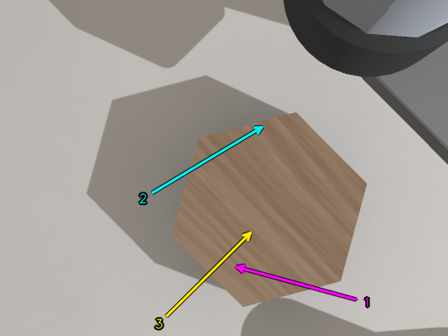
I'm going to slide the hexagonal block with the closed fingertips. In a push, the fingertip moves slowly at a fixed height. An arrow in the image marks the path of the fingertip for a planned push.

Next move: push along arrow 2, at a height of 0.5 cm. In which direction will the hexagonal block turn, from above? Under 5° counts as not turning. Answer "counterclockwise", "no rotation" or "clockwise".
clockwise
